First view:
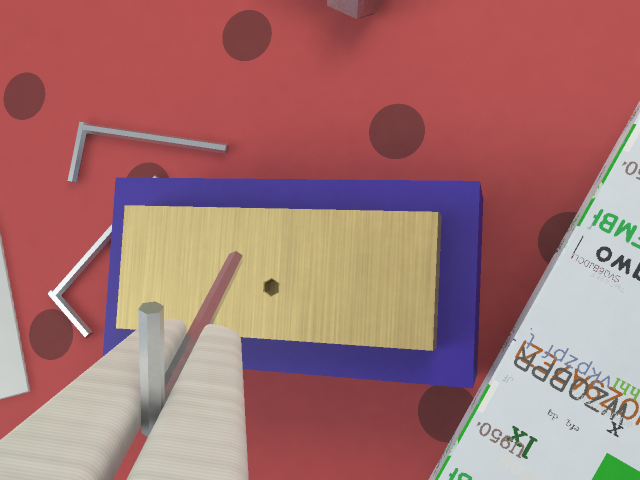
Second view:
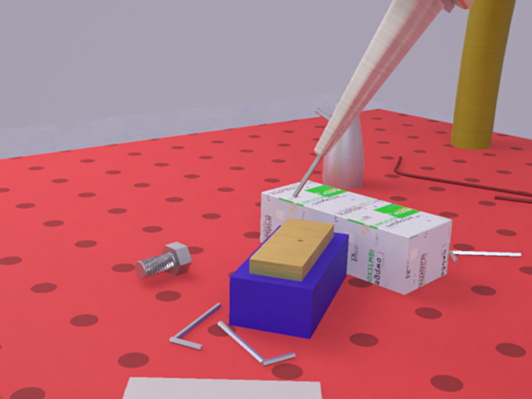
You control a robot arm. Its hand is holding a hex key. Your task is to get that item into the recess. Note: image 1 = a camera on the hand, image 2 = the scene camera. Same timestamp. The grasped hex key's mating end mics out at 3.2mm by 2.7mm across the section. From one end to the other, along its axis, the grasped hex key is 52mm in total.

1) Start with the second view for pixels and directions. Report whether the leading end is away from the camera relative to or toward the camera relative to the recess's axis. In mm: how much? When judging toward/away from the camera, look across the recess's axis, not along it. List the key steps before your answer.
The second view: leading end at [293, 196], recess at [300, 240]
The first view: leading end at [236, 257], recess at [271, 287]
Let g be the gap along the axis, d the offset away from the second view's camera, and s the offset to the right in the second view
s ≈ -5.0 mm
In the second view it looks 25.8 mm out along the axis: 0.94 g + 0.34 d = 25.8
In the first view it looks 7.3 mm out along the axis: 0.32 g - 0.91 d - 0.25 s = 7.3
Solving: g = 26.5 mm, d = 2.7 mm
=> 2.7 mm away

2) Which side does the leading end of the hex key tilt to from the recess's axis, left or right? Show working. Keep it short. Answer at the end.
Leading end at [293, 196]
20 mm back along its center line: [311, 169]
If it were straight, that would be at [295, 164]
The difference has a component of 16.9 px right
At about 1.7 px/mm, that's 16.9 / 1.7 = 9.9 mm
Its rear end leans asin(9.9 / 20) = 30° that way, so its leading end points left
=> Left

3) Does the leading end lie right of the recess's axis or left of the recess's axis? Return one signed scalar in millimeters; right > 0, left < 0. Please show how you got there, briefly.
Leading end at [293, 196], recess at [300, 240]
Gap along the axis ≈ 26.6 mm
Pushed straight in, it lands at [292, 238]
Its miss has a component of 8.3 px left
Scale that way ≈ 1.65 px/mm
Offset = 8.3 / 1.65 = 5.0 mm
=> -5.0
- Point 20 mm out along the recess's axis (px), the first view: [240, 285]
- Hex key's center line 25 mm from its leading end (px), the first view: [203, 322]
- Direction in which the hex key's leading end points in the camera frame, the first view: [0.11, -0.41, 0.90]
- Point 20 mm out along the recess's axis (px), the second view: [301, 208]
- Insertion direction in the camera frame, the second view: [-0.03, 0.96, 0.29]
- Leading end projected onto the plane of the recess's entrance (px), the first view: [277, 264]

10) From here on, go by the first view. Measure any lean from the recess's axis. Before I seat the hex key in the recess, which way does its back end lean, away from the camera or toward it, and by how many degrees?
Toward the camera, by 11 degrees.

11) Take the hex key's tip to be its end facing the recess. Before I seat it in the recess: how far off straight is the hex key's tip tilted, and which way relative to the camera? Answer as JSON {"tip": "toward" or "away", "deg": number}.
{"tip": "away", "deg": 11}
